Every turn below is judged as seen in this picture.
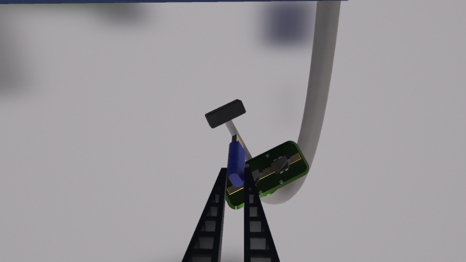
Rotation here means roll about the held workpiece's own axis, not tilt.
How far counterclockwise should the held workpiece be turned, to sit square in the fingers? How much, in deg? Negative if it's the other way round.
-26
